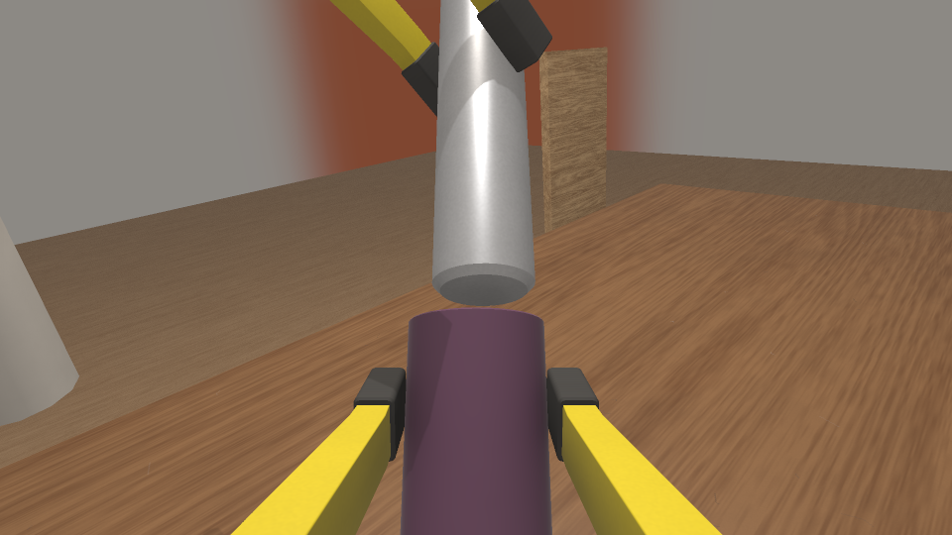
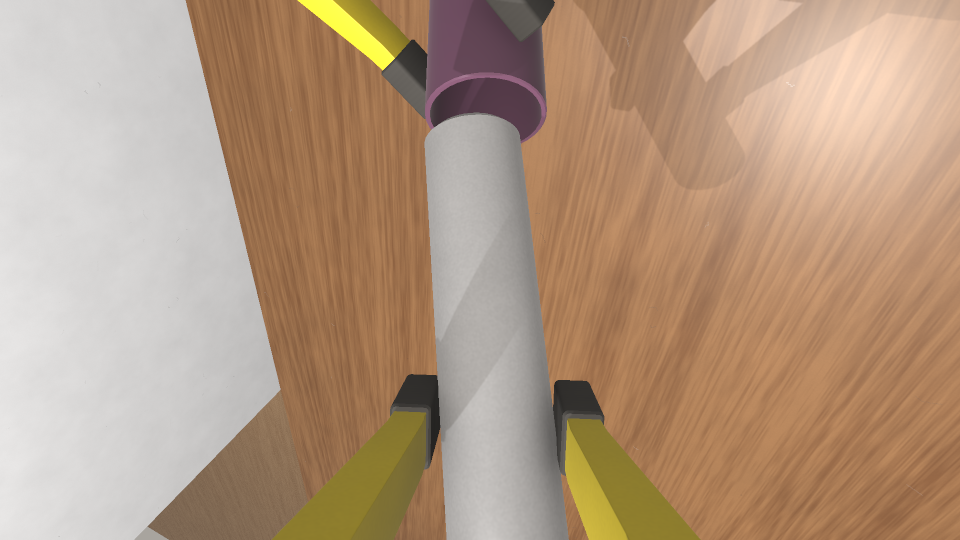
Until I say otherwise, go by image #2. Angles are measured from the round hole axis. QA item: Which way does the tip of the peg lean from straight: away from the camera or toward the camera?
The tip leans 3.6° toward the camera.

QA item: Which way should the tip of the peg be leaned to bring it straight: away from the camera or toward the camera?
The tip should be leaned 3.6° away from the camera.

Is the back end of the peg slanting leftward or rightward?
It slants rightward.

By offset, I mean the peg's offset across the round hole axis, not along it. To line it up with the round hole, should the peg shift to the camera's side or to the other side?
the other side

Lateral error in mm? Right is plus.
-3.9 mm
